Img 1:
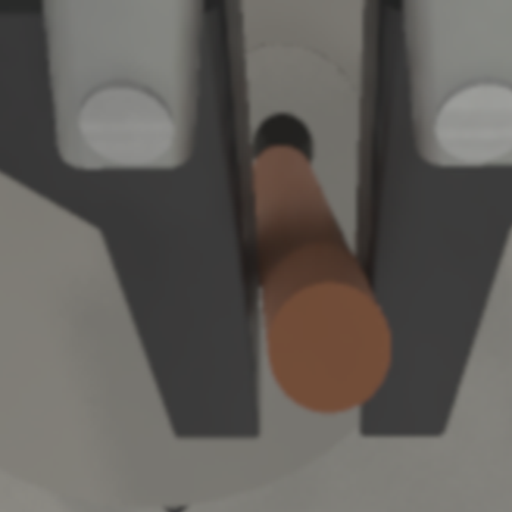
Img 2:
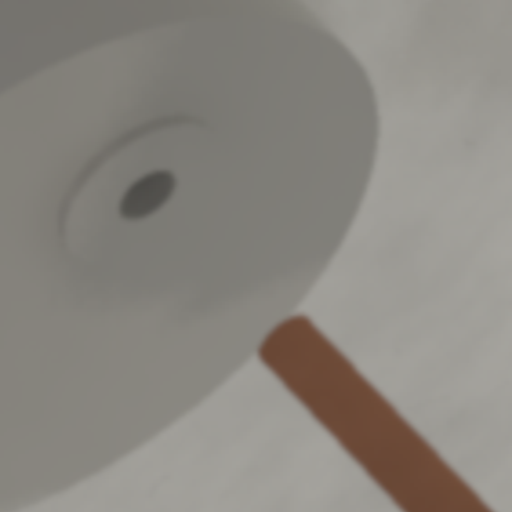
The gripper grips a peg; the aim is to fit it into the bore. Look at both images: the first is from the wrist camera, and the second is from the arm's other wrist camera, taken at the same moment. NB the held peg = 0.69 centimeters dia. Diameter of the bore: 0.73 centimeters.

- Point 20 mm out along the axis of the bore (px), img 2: [259, 324]
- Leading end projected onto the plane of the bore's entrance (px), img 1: [284, 160]
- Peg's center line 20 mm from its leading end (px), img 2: [406, 467]
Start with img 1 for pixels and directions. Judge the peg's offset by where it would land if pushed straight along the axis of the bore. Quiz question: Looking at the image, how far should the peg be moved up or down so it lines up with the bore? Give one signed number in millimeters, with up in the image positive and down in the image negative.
+1.2 mm
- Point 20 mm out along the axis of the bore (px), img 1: [280, 168]
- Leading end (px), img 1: [281, 184]
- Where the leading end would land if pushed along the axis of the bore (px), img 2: [156, 192]
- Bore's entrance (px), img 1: [283, 148]
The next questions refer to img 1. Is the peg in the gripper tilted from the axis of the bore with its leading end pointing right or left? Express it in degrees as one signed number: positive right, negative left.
-3
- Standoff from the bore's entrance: 22.6 mm
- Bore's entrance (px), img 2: [147, 195]
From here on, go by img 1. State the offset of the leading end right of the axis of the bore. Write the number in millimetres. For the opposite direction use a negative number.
0.1
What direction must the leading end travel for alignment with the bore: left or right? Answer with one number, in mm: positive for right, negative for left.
-0.1
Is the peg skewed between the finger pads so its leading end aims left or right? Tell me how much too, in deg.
Left, 3°
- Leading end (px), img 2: [283, 338]
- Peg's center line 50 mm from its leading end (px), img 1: [308, 277]
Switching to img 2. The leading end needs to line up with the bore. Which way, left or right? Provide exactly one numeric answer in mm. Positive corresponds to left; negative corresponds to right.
0.9
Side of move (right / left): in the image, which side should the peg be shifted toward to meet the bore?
Left
